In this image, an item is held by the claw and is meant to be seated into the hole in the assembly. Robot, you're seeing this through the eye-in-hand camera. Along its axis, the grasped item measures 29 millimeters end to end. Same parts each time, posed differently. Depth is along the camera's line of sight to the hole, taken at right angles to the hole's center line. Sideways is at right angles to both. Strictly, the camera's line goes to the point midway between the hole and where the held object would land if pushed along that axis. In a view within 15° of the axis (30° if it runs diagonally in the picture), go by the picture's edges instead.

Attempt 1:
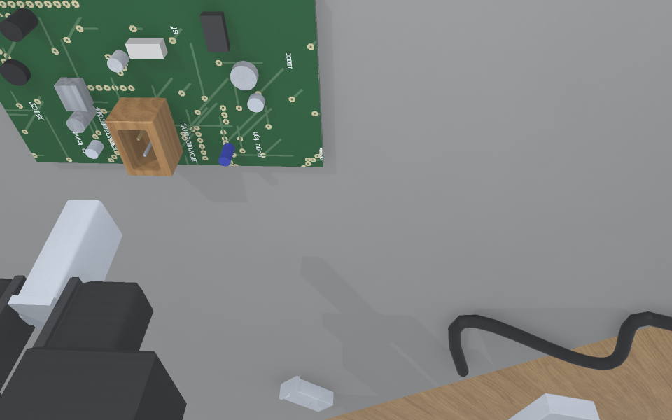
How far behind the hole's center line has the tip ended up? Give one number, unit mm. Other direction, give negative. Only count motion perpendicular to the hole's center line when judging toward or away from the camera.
1.4
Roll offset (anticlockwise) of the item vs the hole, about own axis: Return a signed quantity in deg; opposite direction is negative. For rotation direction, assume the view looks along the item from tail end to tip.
0
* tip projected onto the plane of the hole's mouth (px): [133, 151]

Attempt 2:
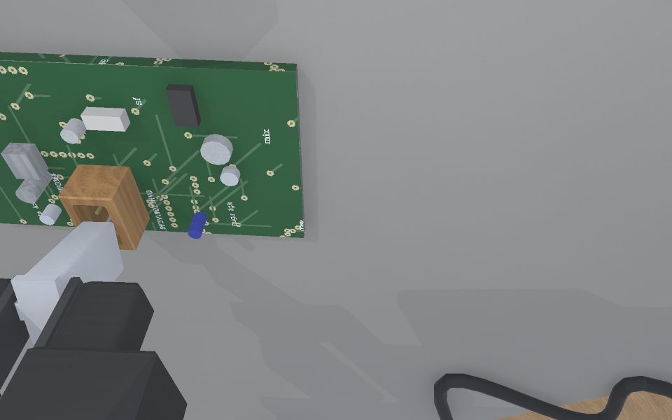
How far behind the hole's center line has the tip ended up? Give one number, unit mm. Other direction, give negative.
3.7
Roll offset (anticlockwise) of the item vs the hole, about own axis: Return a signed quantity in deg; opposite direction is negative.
1
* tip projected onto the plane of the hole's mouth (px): [107, 238]

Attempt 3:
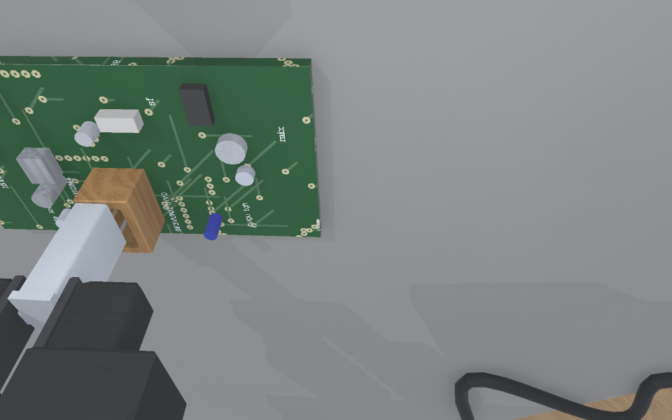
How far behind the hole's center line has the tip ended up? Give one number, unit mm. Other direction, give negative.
-0.6
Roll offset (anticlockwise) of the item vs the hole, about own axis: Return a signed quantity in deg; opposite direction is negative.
0
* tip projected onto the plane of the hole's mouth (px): [102, 222]

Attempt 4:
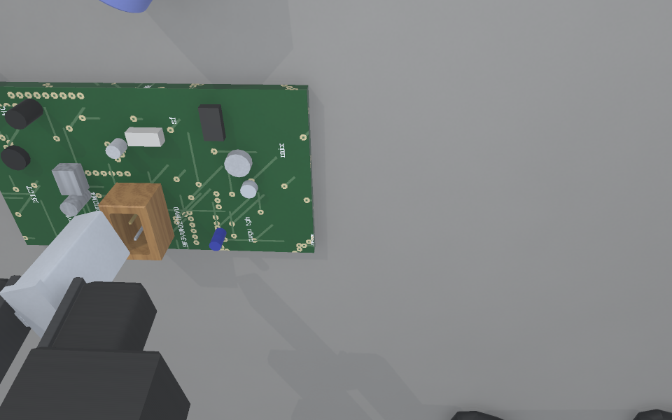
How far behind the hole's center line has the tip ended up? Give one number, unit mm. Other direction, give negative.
-6.6
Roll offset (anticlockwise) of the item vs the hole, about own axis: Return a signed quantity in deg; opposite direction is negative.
16
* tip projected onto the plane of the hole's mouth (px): [121, 210]

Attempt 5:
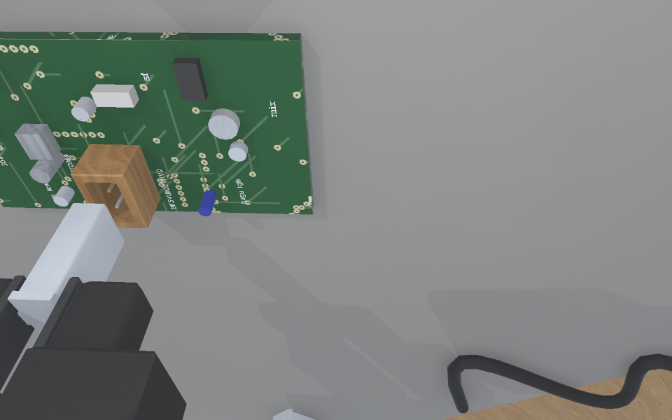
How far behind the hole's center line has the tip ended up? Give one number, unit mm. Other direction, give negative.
0.0
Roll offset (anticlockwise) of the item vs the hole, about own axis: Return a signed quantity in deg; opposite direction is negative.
0
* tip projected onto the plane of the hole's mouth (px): [110, 203]

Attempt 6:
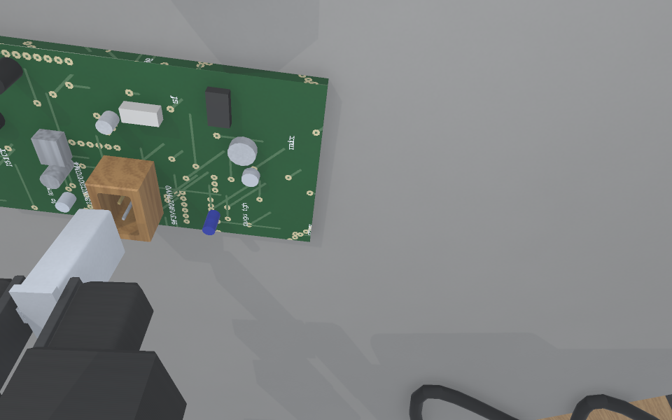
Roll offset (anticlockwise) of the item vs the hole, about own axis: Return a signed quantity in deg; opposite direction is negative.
6
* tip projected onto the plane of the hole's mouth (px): [113, 213]

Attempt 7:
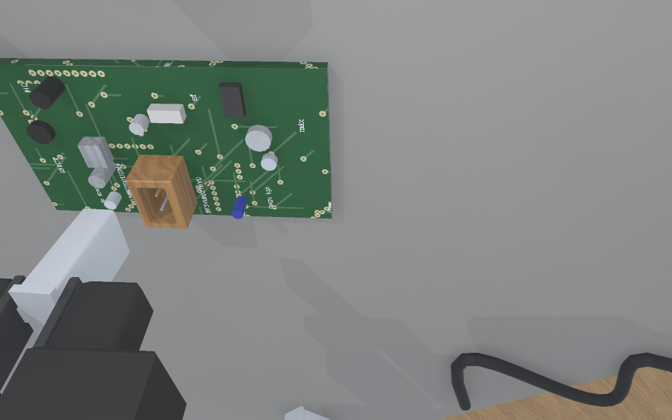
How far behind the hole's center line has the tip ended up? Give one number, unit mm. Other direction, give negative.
-6.8
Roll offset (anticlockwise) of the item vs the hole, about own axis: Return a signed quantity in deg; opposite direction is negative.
0
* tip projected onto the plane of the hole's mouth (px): [135, 179]

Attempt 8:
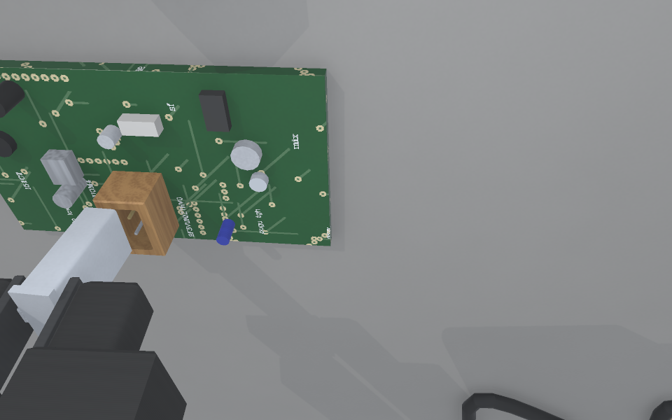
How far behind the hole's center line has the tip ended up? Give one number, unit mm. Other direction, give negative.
-0.3
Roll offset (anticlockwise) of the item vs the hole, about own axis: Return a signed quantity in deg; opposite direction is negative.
0
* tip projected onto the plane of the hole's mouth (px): [114, 221]
